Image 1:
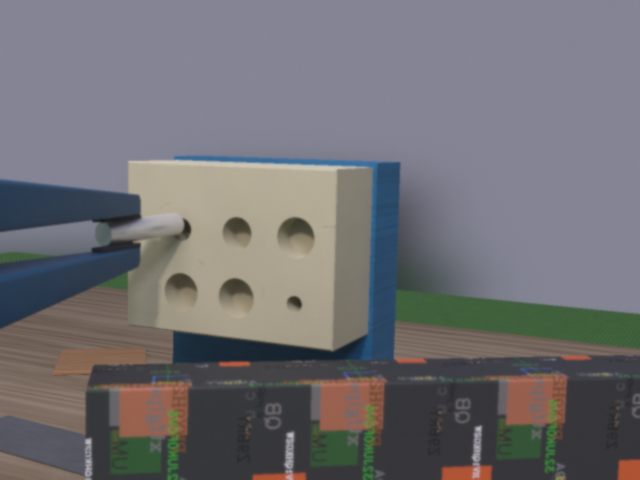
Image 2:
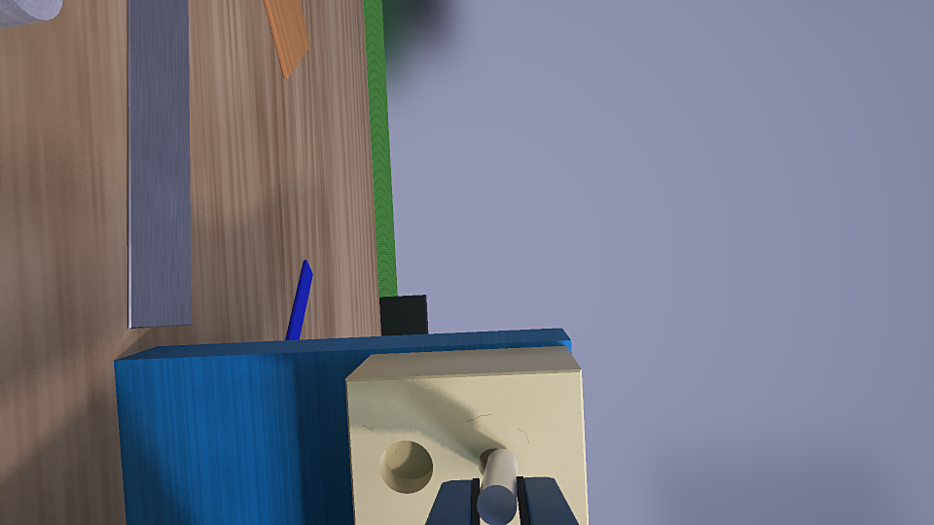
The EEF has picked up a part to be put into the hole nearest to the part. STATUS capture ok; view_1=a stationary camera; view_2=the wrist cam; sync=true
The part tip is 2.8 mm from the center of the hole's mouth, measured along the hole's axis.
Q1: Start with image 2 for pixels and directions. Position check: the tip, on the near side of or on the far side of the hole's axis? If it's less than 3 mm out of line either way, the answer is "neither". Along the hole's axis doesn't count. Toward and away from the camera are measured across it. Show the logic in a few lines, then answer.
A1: Image 2: tip at (502, 464), hole at (493, 464)
Image 1: tip at (175, 223), hole at (181, 229)
Let g be the gap along the axis, d the offset away from image 2's camera, and s the offset to the right in image 2
s ≈ 2.3 mm
In image 2 it looks 0.1 mm out along the axis: 0.36 g + 0.93 d - 0.02 s = 0.1
In image 1 it looks 1.9 mm out along the axis: 0.55 g - 0.82 d - 0.18 s = 1.9
Solving: g = 2.8 mm, d = -0.9 mm
=> neither
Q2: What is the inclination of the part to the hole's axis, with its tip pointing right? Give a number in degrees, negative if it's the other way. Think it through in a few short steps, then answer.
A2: Tip at (502, 464)
30 mm back along its center line: (498, 496)
If it were straight, that would be at (503, 518)
The difference has a component of 5.7 px left
At about 4.66 px/mm, that's 5.7 / 4.66 = 1.2 mm
Its rear end leans asin(1.2 / 30) = 2° that way, so its tip points right
=> 2
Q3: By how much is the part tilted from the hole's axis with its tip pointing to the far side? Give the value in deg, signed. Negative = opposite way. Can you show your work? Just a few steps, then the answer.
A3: Tip at (502, 464)
30 mm back along its center line: (498, 496)
If it were straight, that would be at (503, 518)
The difference has a component of 20.9 px to the near side
At about 4.57 px/mm, that's 20.9 / 4.57 = 4.6 mm
Its rear end leans asin(4.6 / 30) = 9° that way, so its tip points to the far side
=> 9
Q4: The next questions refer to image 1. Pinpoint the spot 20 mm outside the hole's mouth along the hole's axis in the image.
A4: (150, 233)
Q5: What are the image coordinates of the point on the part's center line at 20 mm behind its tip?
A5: (137, 229)
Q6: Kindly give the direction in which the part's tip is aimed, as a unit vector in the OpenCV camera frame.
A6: [0.55, -0.11, 0.83]
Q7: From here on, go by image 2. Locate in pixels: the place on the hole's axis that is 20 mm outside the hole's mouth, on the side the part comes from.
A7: (493, 496)
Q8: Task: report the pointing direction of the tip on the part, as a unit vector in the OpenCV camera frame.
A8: [0.09, 0.11, 0.99]
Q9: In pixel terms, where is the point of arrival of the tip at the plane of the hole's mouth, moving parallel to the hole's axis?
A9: (502, 460)
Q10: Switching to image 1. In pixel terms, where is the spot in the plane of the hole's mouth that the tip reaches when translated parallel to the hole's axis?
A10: (179, 223)
